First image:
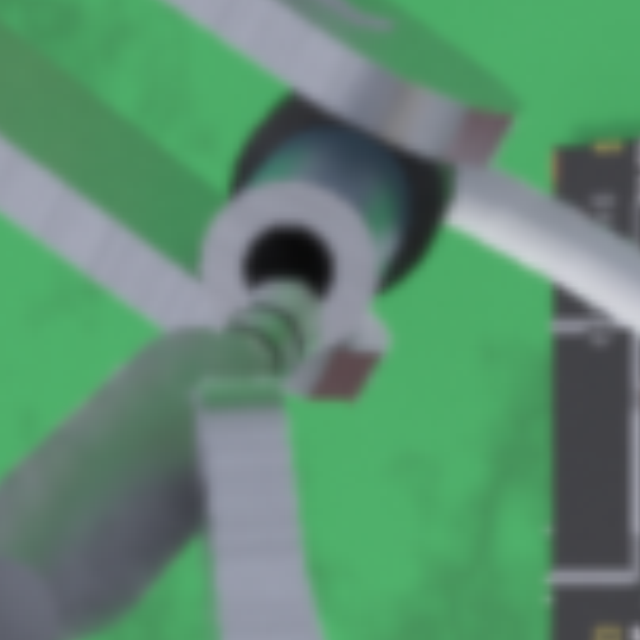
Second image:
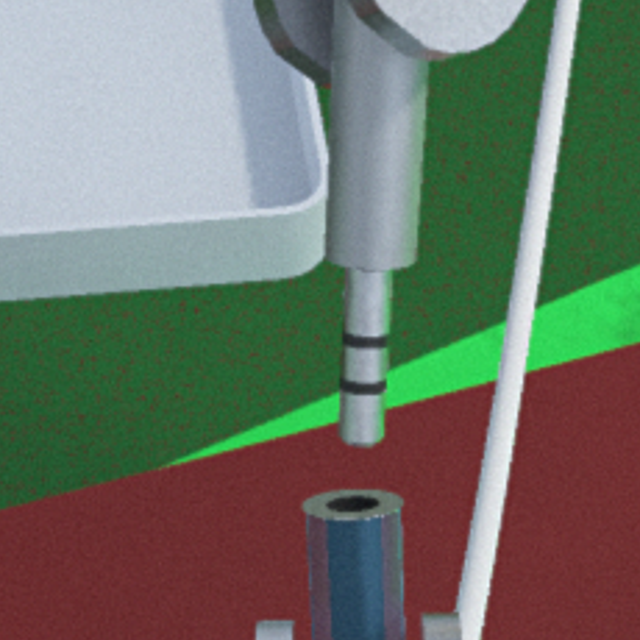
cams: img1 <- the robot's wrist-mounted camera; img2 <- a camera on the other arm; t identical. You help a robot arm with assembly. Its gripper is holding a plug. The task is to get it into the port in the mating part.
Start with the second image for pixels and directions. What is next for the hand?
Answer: Tilt the plug's rear end 5.0 degrees left and 4.5 degrees farther from the camera, pivoting on its leading end. Move the plug 0.1 cm left and 0.1 cm closer to the camera. Then guide it straight in.
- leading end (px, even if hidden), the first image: (287, 317)
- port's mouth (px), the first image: (289, 268)
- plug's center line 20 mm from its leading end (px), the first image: (159, 449)
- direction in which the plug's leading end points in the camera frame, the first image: [0.32, -0.31, 0.90]
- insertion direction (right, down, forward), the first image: [0.21, -0.27, 0.94]
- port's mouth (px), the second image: (352, 504)
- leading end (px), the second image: (360, 441)
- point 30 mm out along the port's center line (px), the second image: (335, 92)
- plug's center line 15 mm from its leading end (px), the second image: (370, 244)
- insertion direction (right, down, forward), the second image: [0.05, 0.91, 0.41]
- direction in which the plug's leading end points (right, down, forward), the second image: [-0.04, 0.88, 0.48]
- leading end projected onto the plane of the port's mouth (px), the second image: (362, 499)
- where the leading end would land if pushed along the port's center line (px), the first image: (302, 294)

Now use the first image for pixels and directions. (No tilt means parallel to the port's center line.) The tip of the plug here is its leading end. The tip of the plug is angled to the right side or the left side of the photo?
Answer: It is angled to the right side.

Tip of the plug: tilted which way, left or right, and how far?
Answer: 6.3° to the right

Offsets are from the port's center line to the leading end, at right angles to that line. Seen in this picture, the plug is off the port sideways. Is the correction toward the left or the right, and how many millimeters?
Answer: Toward the left, 1 mm

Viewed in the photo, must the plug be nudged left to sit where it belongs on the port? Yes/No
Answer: Yes
